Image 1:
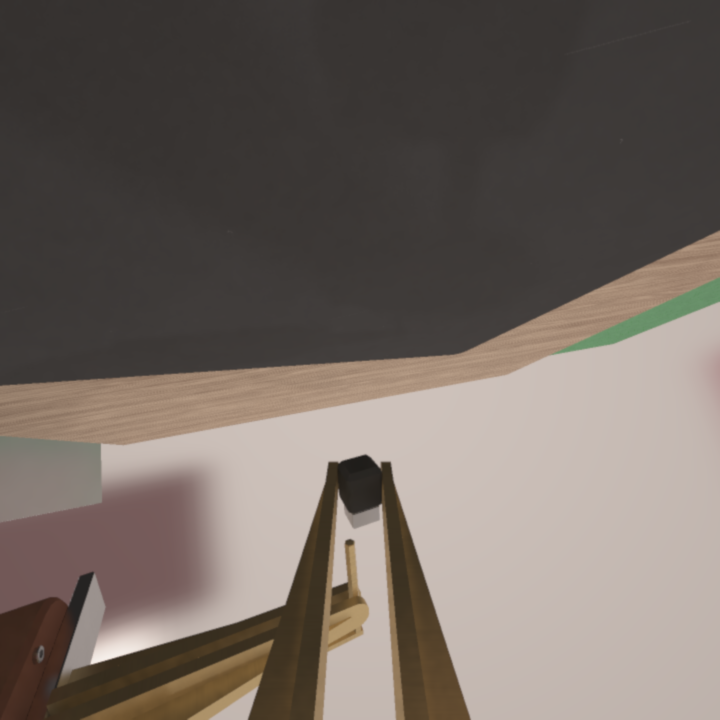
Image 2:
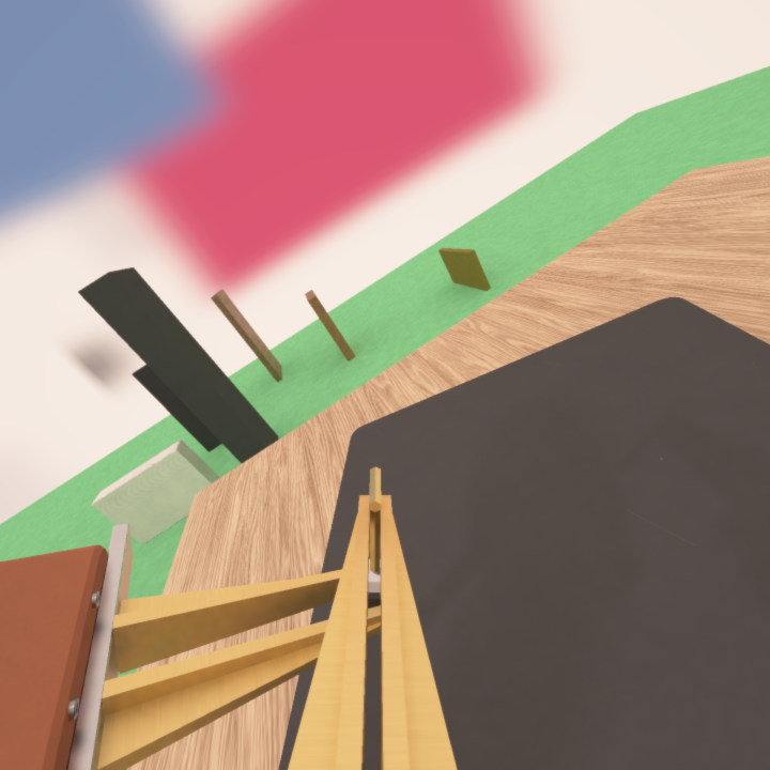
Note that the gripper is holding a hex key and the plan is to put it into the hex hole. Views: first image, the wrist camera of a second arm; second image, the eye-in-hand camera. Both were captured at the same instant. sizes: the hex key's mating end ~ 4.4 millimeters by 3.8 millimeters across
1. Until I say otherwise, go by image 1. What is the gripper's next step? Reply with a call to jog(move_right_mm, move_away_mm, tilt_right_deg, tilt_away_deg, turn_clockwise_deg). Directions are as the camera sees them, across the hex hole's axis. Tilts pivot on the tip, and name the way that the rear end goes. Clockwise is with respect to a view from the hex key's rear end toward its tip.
jog(5.7, 3.9, 0, 1, -2)
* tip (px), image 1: x=349, y=542
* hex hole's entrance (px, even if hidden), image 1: x=361, y=515
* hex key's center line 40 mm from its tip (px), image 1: x=356, y=619
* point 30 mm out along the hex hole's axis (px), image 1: x=365, y=574
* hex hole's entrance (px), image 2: x=378, y=570
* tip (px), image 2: x=374, y=568
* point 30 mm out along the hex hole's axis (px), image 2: x=380, y=516
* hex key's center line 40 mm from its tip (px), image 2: x=375, y=489
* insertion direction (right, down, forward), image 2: [-0.03, 0.92, 0.40]
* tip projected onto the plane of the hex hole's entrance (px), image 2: x=374, y=583
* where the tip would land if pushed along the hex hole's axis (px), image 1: x=348, y=524
